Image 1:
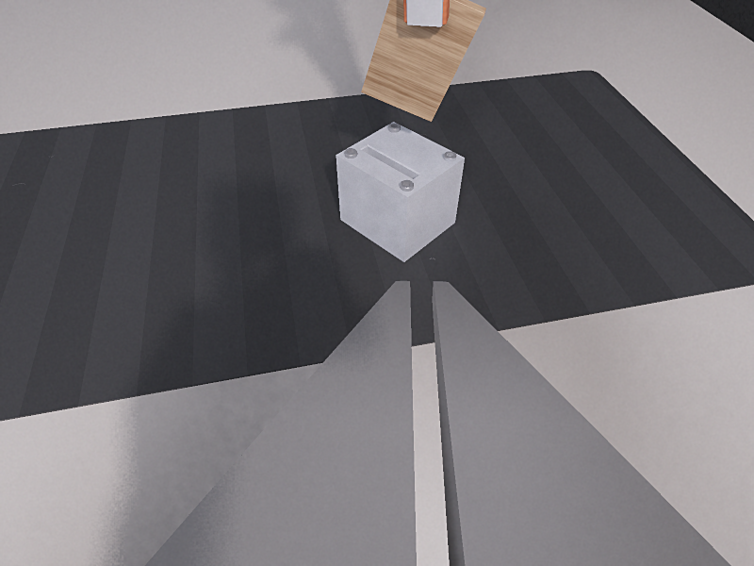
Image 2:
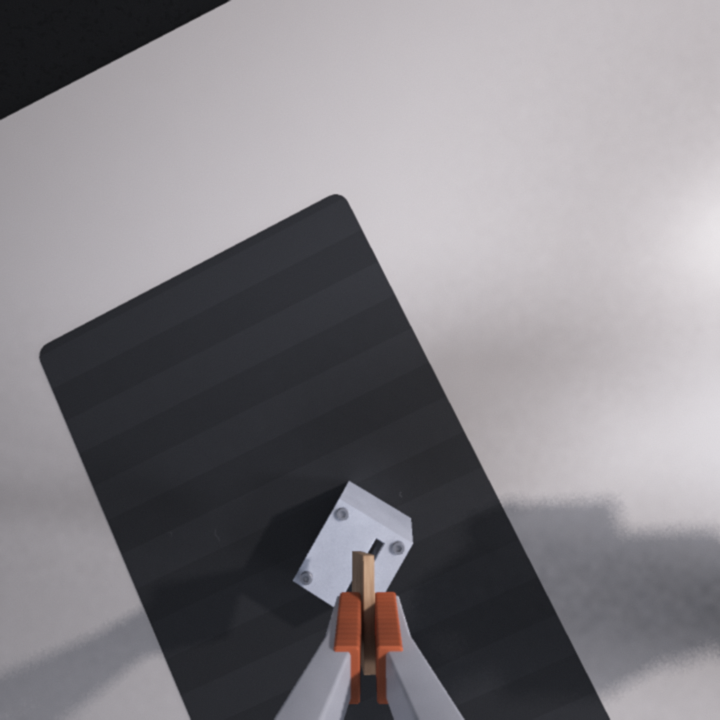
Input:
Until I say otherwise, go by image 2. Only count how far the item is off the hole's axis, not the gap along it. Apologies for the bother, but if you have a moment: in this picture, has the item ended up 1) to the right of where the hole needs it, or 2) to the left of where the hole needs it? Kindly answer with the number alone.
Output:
2

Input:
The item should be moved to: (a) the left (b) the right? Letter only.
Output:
b

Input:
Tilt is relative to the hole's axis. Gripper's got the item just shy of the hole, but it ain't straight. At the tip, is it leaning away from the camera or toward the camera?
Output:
Away

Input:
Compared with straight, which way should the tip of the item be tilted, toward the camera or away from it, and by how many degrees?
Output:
Toward the camera, 20°

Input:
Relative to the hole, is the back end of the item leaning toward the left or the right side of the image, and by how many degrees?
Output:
Toward the right side, 6 degrees

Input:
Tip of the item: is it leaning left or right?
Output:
Left.

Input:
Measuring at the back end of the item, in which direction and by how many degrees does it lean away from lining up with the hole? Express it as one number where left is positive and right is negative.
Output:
-6°

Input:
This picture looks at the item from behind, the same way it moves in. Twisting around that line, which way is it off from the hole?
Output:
Counterclockwise.

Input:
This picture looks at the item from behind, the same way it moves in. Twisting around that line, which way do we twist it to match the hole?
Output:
Clockwise.

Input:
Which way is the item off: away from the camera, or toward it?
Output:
toward

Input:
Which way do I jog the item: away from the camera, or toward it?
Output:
away

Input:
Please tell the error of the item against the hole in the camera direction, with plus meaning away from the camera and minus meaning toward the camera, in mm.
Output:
-3 mm
